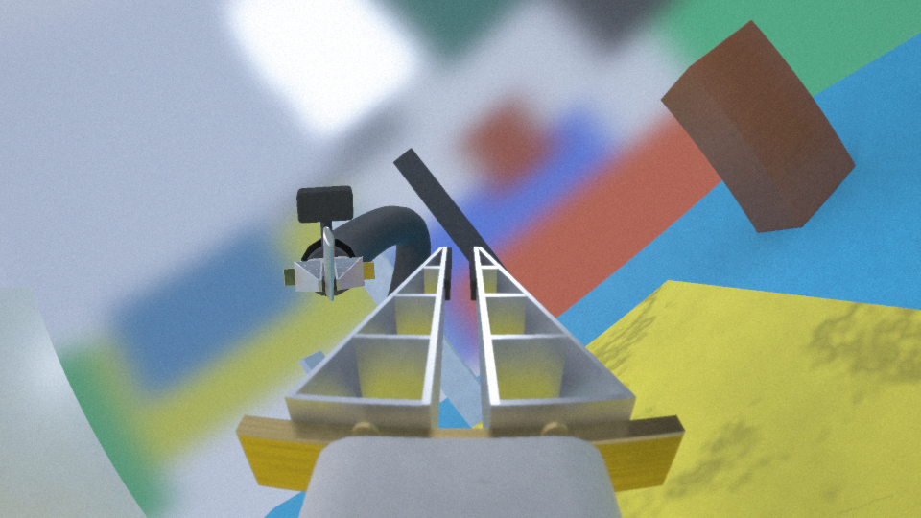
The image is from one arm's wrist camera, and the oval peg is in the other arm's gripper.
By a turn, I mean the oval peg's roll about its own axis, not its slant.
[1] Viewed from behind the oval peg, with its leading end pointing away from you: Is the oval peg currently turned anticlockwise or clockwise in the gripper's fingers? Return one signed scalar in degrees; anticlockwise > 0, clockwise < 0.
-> -14
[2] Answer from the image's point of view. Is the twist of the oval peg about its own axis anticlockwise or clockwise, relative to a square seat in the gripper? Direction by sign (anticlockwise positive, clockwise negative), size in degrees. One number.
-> +14
